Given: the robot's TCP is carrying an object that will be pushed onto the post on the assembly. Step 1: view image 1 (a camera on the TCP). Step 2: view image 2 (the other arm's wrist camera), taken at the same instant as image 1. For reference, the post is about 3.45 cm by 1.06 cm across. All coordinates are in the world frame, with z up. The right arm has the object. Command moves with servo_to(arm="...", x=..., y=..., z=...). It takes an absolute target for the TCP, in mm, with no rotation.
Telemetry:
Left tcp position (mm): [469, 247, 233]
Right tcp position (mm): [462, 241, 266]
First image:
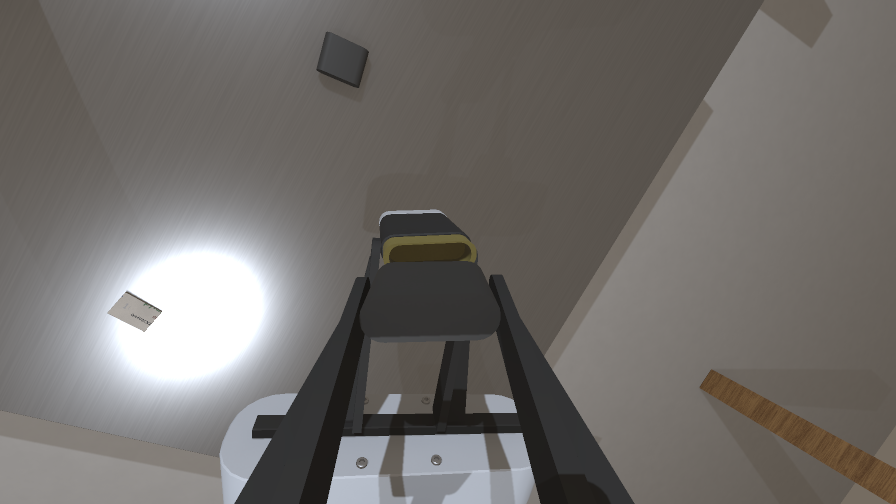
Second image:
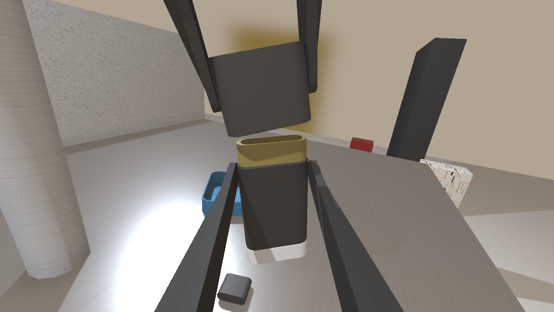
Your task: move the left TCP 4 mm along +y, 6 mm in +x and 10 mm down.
servo_to(arm="left", x=475, y=251, z=223)
